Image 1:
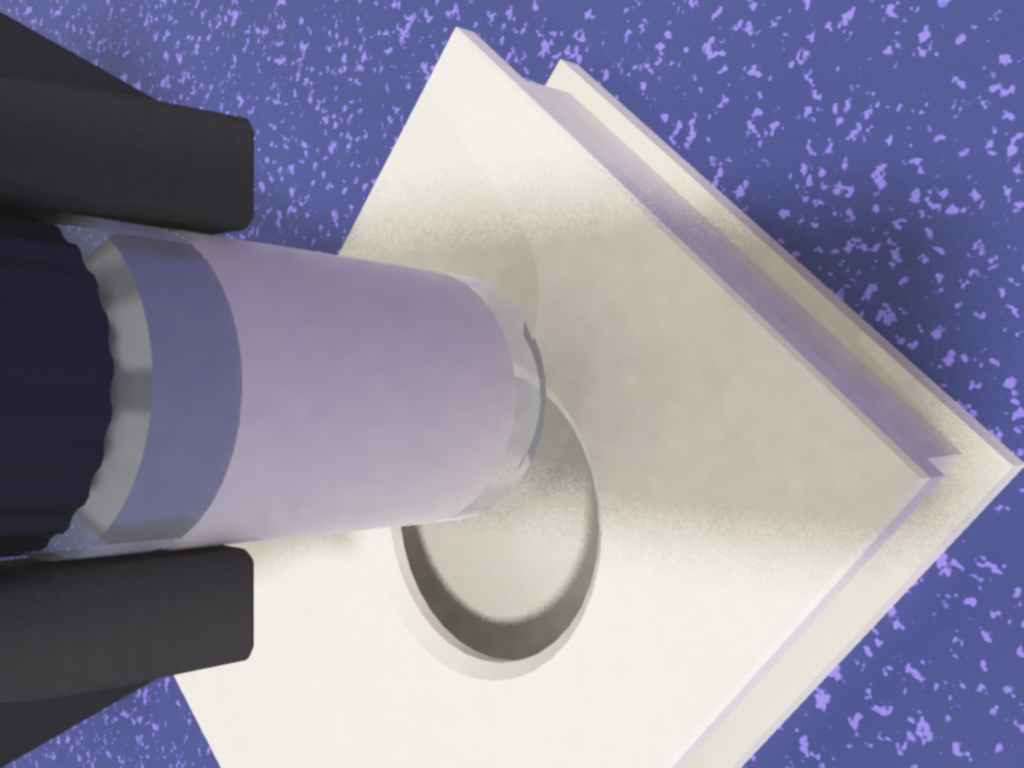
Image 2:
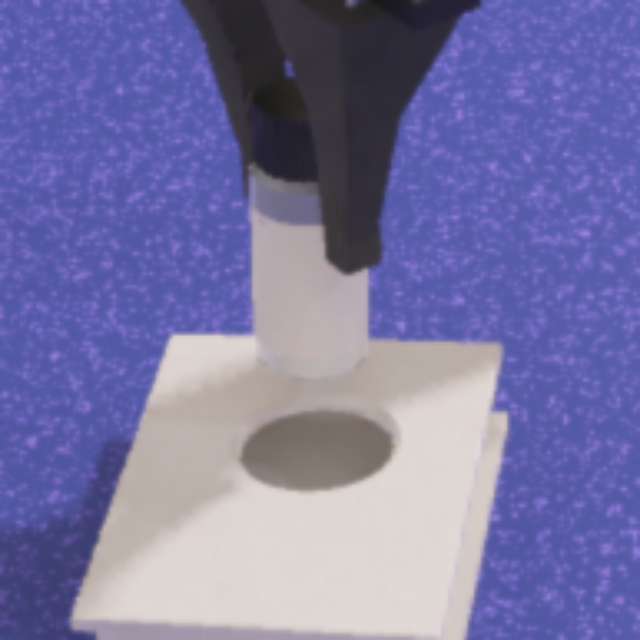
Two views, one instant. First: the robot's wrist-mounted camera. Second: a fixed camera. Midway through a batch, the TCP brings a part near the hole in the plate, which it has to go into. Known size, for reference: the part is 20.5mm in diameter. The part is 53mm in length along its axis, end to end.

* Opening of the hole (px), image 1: (474, 516)
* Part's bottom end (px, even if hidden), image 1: (461, 397)
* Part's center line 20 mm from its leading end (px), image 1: (284, 392)
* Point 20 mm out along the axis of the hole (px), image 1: (303, 536)
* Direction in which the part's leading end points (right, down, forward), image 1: [0.60, 0.03, 0.80]
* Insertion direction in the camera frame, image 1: [0.68, 0.00, 0.73]
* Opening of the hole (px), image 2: (315, 441)
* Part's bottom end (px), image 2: (311, 359)
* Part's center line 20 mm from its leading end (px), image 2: (309, 262)
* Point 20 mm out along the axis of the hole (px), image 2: (305, 348)
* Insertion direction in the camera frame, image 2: [0.15, 0.88, 0.45]
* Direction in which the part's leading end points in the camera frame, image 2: [0.06, 0.92, 0.39]
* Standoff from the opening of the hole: 8.7 mm
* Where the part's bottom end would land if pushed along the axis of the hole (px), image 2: (315, 399)
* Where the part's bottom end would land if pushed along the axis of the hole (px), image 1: (529, 397)
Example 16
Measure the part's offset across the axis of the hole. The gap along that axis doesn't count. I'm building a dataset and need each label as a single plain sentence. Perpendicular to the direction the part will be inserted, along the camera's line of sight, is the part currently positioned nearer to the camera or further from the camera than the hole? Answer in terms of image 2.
It is positioned further from the camera.
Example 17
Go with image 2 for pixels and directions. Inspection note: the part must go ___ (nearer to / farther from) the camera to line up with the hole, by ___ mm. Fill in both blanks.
Nearer to, 13.4 mm
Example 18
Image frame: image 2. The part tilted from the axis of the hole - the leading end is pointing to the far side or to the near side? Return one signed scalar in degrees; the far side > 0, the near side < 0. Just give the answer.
-4
